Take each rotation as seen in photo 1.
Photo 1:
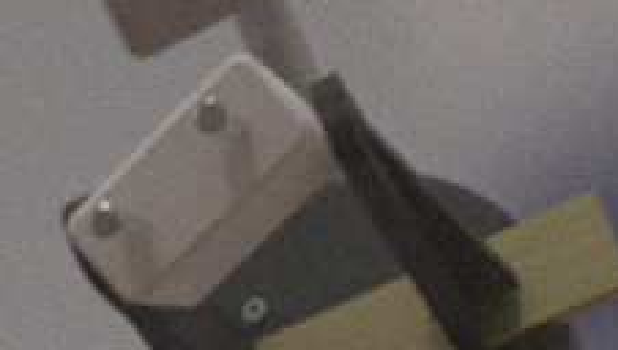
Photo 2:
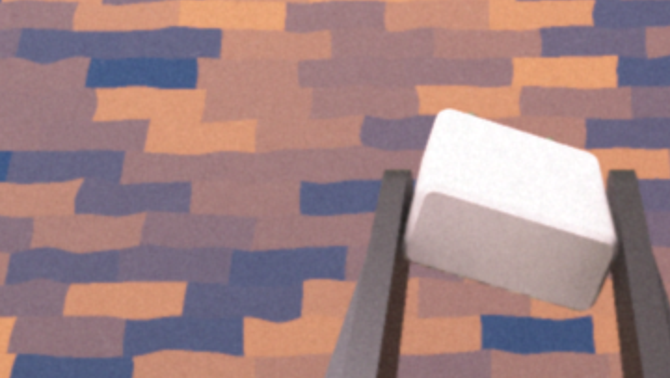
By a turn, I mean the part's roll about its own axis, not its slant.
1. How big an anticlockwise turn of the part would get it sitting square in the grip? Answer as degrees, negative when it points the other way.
-19

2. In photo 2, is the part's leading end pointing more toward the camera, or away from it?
Away
